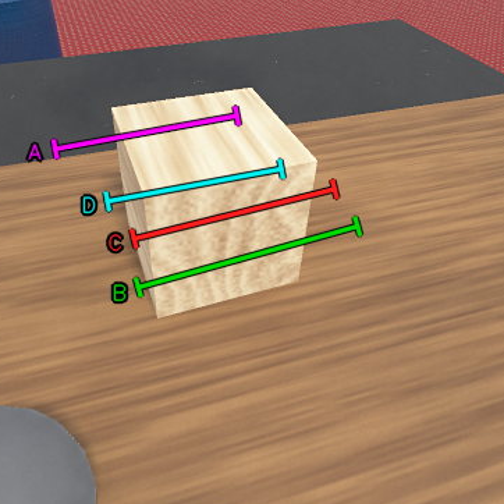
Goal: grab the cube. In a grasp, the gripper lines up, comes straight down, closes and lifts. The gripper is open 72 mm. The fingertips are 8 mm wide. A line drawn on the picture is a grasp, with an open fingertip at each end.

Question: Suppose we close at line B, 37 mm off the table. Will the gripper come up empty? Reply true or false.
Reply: true
